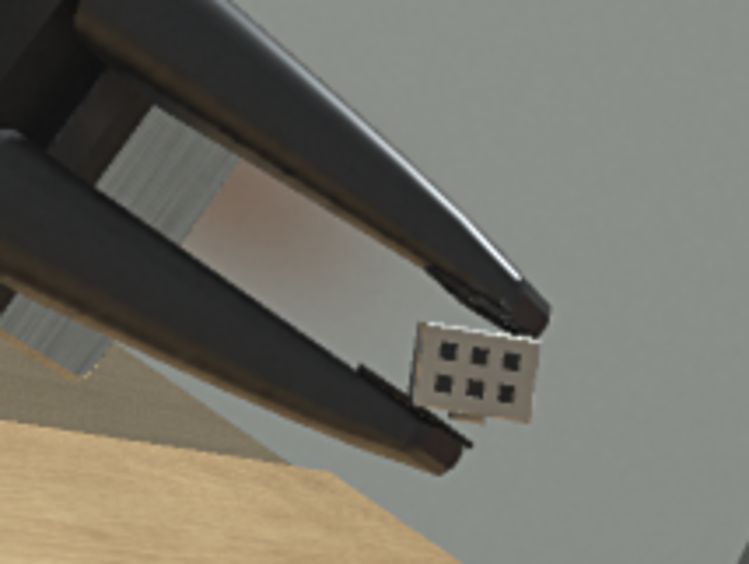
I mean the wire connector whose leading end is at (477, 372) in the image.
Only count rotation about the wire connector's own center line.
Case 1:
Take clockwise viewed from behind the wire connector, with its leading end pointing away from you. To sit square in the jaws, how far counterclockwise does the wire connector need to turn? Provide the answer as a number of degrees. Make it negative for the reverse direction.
26
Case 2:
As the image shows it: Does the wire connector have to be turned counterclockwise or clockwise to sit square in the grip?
clockwise
